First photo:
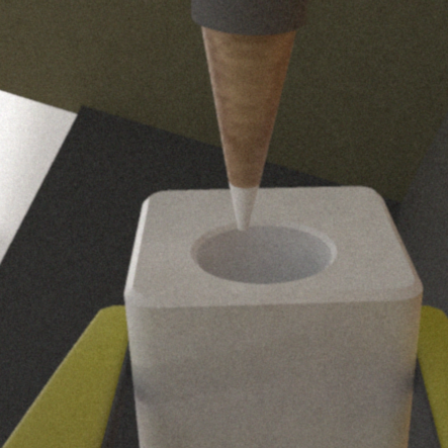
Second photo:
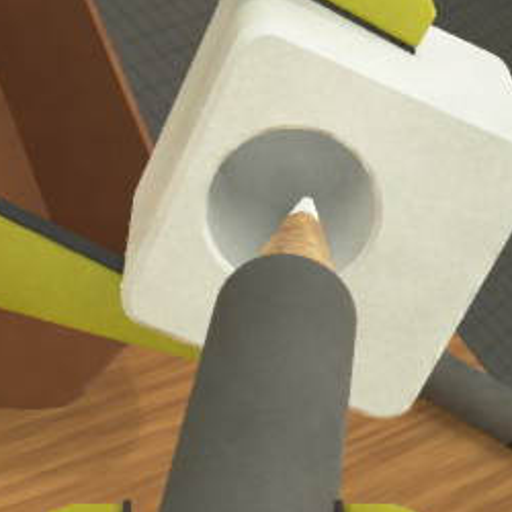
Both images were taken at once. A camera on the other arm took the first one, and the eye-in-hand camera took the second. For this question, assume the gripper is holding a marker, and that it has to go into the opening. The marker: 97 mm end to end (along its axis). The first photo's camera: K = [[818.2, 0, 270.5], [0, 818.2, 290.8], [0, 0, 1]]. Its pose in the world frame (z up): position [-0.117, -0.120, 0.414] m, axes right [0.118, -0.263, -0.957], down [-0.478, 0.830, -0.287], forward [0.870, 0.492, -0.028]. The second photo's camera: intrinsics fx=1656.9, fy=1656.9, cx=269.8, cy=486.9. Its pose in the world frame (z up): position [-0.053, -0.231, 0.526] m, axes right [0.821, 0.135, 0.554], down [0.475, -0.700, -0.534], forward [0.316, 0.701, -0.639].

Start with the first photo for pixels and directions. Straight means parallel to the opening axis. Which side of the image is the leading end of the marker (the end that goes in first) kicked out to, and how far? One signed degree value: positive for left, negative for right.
3°
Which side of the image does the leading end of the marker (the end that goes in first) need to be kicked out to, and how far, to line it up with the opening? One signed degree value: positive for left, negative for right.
-3°
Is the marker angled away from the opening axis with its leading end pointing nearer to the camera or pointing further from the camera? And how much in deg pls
further, 6°
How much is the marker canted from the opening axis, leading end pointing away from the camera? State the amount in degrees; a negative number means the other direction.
6
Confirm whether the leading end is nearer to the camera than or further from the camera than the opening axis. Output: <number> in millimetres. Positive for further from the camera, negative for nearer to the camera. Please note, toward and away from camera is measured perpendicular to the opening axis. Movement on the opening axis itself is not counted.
0.4
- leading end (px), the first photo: [243, 228]
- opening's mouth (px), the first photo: [263, 249]
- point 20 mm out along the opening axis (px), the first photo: [262, 125]
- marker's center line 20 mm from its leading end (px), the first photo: [246, 105]
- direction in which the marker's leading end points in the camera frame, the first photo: [-0.05, 0.82, 0.56]
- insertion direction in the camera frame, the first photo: [0.00, 0.88, 0.48]
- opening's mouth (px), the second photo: [291, 212]
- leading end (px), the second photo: [306, 203]
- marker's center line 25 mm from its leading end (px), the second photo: [290, 290]
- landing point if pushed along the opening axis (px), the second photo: [305, 192]
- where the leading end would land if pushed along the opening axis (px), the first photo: [243, 248]
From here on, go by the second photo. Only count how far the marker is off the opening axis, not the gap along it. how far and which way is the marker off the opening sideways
2.0 mm right
